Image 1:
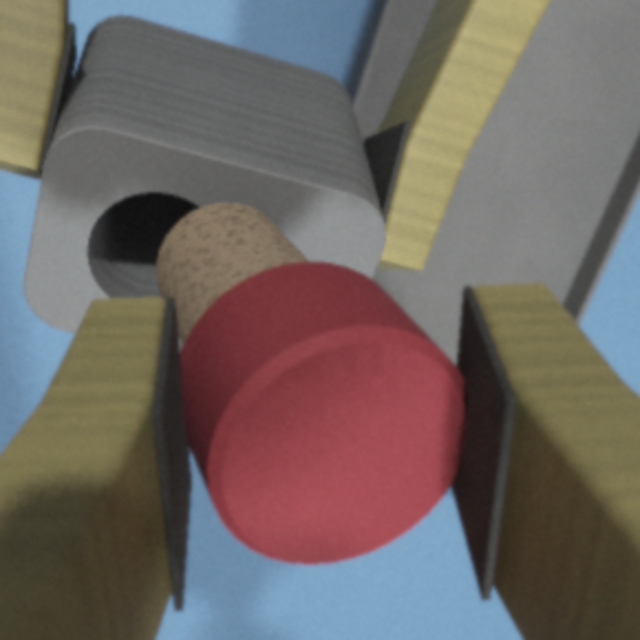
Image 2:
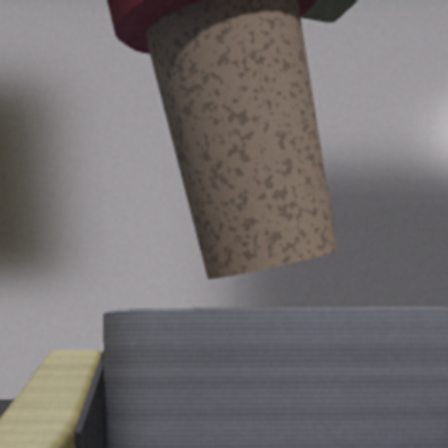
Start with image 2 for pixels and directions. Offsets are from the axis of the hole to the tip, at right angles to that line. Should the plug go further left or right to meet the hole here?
right
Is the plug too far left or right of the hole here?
left
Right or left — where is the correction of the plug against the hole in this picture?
Right
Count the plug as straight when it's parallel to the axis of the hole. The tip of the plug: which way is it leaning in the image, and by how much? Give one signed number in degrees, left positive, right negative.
-11°
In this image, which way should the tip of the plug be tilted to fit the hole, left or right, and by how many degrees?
Left, 11 degrees
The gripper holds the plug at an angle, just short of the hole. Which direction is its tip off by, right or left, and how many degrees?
Right, 11 degrees
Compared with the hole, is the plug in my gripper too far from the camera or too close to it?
It's too close to the camera.
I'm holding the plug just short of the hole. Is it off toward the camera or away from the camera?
It's off toward the camera.
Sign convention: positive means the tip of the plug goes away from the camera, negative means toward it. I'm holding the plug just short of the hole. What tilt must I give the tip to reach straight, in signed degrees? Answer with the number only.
-11
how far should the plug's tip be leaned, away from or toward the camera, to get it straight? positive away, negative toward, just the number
-11°
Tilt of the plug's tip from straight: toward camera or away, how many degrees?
Away, 11°
